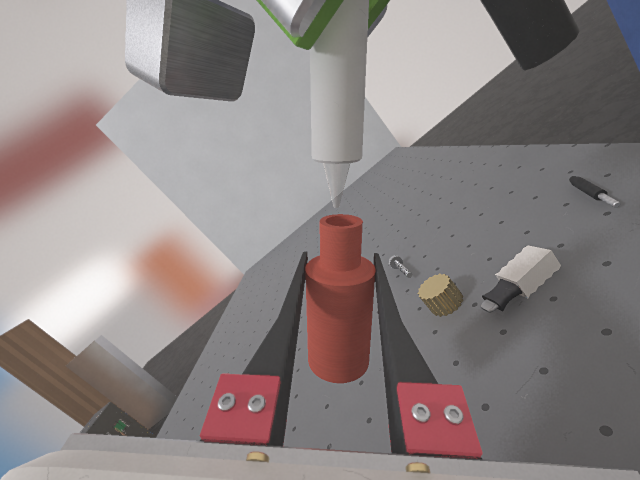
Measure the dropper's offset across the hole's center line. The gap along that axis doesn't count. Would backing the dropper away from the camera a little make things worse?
No
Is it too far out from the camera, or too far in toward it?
Too far in toward the camera, 5.7 mm.
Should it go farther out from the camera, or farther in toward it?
Farther out from the camera, 5.7 mm.
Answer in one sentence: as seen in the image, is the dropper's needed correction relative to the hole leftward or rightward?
Its needed correction is rightward.
